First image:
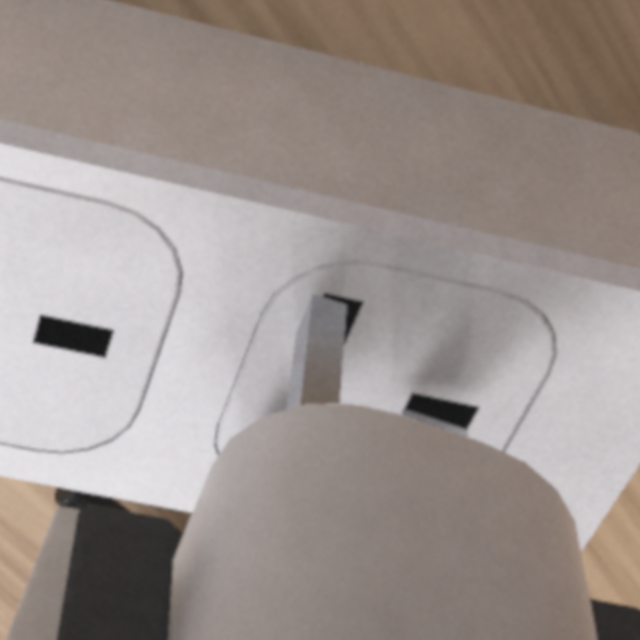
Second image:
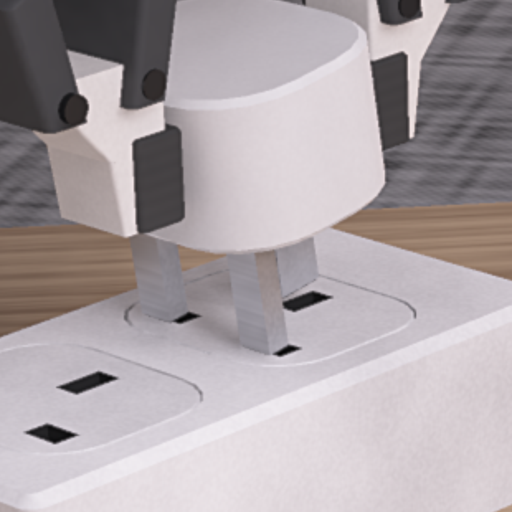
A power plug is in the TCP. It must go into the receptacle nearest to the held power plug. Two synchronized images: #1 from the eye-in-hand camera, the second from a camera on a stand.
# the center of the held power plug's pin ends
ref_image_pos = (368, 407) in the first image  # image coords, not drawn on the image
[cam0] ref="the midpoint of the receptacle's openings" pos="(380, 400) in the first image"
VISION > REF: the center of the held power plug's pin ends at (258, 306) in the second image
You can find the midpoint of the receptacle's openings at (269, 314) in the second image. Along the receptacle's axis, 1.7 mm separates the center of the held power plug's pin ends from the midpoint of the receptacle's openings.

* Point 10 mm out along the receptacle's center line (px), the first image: (391, 477)
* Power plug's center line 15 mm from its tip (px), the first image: (365, 525)
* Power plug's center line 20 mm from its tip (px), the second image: (240, 188)
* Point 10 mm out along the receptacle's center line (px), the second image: (267, 253)
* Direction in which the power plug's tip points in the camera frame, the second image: [0.16, 0.86, 0.48]
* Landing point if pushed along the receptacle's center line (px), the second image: (258, 317)
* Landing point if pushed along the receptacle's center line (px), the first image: (367, 395)
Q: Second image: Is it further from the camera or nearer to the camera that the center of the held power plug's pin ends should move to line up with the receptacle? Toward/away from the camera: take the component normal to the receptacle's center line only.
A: Further
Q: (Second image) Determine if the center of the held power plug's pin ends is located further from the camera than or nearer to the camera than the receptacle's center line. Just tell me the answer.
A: Nearer
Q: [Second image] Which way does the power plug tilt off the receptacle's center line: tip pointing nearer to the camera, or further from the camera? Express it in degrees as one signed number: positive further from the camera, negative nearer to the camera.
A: 6
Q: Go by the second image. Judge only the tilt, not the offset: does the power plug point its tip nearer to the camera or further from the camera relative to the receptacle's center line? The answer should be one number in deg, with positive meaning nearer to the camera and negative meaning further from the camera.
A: -6
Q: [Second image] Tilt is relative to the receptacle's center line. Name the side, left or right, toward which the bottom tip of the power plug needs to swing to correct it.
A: left
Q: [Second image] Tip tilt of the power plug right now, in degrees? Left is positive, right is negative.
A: -6°
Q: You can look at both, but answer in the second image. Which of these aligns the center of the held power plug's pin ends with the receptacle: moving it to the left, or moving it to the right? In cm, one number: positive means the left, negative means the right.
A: -0.16
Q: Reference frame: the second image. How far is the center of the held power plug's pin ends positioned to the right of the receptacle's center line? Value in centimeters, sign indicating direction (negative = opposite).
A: -0.16
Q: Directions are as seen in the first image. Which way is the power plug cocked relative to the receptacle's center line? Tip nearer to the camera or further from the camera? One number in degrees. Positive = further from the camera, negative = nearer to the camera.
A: 3
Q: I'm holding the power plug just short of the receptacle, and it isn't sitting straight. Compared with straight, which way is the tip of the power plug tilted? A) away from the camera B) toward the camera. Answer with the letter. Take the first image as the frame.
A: A
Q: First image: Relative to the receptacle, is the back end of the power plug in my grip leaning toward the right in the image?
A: No
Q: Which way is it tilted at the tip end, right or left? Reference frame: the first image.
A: right
